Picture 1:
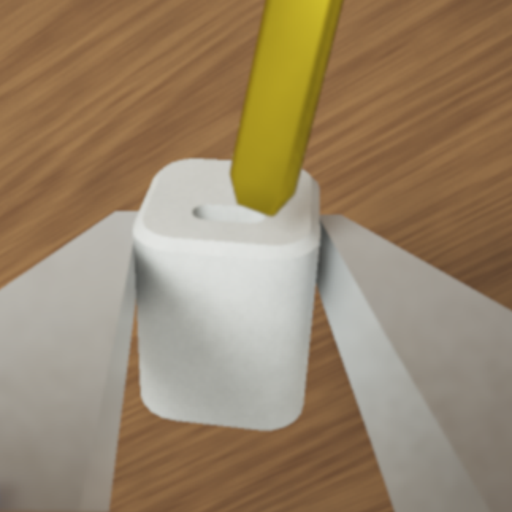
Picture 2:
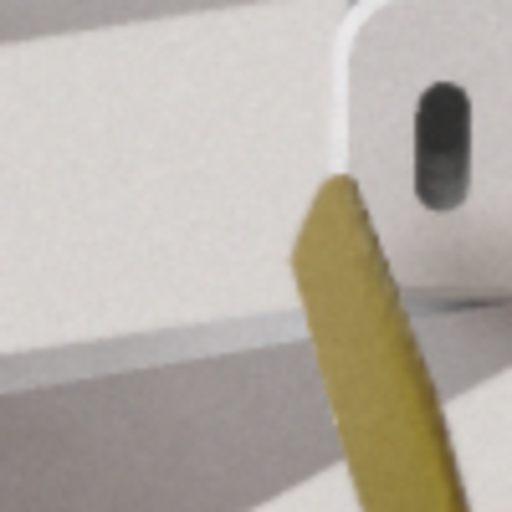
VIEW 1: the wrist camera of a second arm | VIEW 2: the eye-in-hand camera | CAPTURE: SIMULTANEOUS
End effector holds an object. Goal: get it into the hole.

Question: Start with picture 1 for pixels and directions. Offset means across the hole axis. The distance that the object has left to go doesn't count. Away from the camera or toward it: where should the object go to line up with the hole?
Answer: Away from it

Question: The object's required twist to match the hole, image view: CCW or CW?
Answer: CCW

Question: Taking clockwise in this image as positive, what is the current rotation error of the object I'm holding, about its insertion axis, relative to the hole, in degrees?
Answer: +24°

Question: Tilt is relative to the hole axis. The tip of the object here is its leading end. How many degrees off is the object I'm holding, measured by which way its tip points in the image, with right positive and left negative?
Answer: -10°

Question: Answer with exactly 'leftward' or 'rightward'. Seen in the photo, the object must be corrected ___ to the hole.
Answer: leftward

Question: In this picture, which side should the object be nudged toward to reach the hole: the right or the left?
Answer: It should be nudged toward the left.

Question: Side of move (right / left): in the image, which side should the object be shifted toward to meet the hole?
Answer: Left

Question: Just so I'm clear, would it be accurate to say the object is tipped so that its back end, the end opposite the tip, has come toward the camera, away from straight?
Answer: No
